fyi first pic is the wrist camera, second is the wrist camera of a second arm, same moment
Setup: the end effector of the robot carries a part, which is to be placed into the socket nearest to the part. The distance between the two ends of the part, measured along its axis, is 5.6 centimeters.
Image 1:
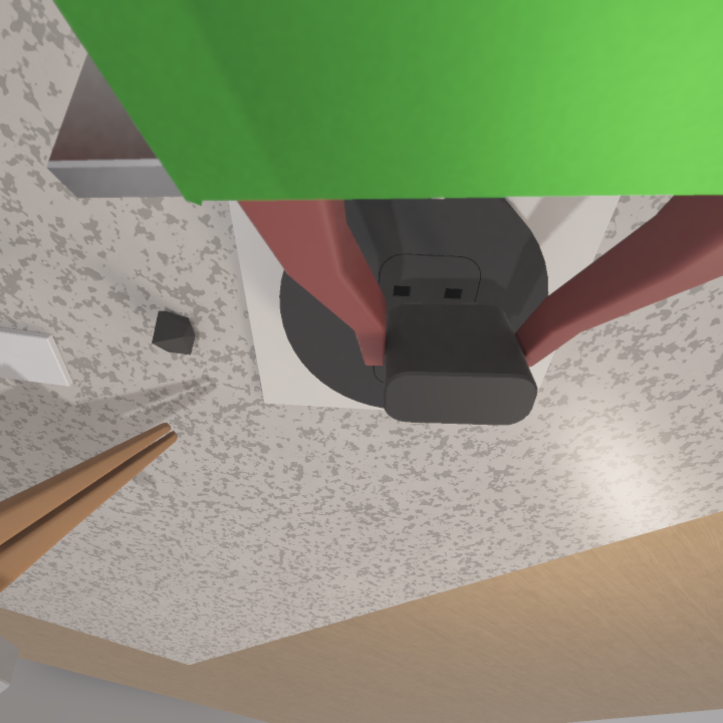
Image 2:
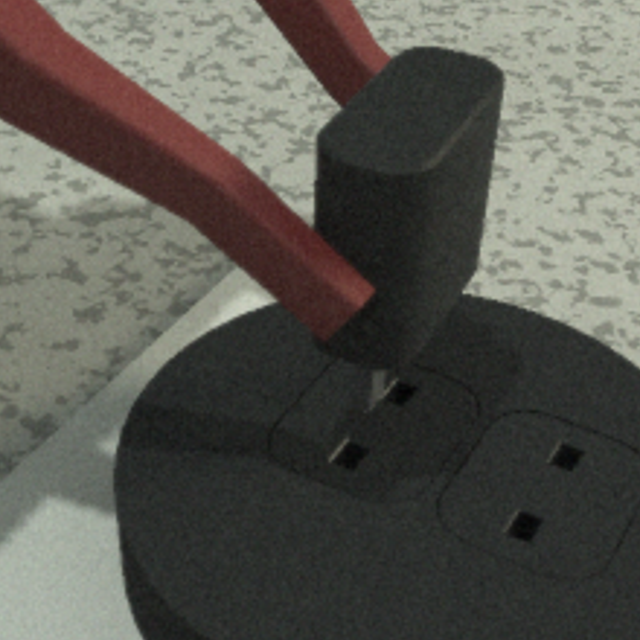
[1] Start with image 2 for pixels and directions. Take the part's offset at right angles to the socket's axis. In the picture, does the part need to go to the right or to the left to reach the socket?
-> It needs to go to the left.

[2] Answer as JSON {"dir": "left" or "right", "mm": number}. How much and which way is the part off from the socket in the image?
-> {"dir": "right", "mm": 1.7}

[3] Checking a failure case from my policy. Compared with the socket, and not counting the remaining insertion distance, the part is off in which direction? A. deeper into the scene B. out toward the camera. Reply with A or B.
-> A

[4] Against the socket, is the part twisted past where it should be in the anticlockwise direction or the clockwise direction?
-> anticlockwise
